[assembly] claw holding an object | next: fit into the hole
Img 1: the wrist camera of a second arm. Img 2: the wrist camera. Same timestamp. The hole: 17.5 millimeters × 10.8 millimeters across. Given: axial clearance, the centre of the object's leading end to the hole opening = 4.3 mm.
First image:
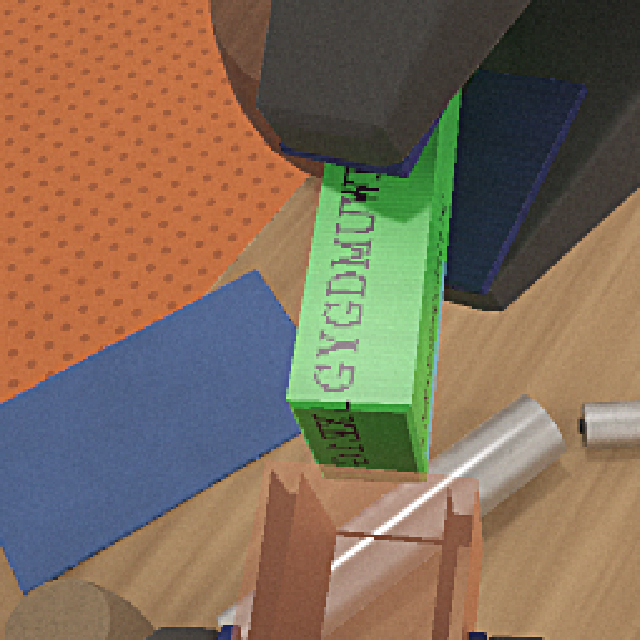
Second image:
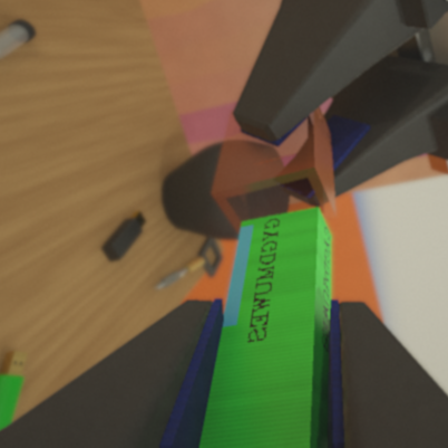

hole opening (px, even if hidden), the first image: [387, 509]
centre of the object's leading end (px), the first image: [361, 448]
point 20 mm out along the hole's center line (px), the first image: [418, 290]
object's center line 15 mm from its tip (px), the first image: [381, 290]
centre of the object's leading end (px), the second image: [288, 226]
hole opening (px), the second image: [276, 205]
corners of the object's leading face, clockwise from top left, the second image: [245, 221], [317, 207], [329, 232], [261, 245]
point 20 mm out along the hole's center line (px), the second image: [270, 287]
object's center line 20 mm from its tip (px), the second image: [278, 318]
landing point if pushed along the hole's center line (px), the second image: [288, 211]
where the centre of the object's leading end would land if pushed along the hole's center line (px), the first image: [353, 500]
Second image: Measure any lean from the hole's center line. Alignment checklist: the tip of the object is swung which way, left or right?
right
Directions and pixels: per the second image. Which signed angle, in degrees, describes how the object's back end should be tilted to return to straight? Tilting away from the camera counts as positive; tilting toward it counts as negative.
-4°
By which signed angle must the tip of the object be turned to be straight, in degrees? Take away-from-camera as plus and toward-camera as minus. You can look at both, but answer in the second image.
+4°
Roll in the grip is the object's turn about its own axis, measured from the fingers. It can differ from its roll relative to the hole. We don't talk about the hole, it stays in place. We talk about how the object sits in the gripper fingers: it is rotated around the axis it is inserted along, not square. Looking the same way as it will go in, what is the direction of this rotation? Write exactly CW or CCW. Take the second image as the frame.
CCW
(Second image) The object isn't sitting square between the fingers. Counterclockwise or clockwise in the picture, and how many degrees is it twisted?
Counterclockwise, 19°
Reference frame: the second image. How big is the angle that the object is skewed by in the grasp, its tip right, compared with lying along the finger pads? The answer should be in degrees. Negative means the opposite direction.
0
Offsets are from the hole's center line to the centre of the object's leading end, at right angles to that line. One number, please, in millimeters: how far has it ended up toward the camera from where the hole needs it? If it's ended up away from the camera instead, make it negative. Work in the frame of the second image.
-2 mm
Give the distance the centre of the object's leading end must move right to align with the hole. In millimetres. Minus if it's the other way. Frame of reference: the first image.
3
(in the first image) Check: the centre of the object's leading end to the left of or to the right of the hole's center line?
left
